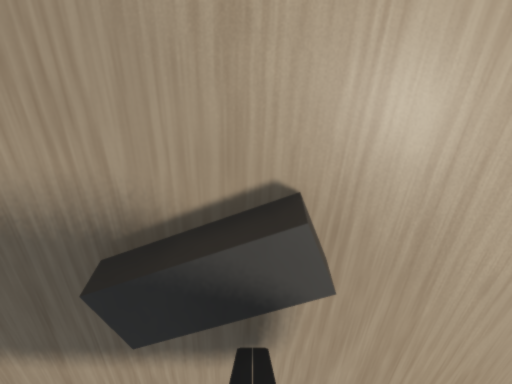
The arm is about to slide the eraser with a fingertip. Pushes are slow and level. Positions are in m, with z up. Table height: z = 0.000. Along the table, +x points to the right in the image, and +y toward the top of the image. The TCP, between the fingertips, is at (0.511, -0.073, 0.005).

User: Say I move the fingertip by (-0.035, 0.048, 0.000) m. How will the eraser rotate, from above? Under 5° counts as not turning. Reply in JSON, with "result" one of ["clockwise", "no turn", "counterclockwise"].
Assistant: {"result": "clockwise"}

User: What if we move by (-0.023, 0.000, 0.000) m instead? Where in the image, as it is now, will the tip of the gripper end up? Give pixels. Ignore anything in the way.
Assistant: (184, 353)
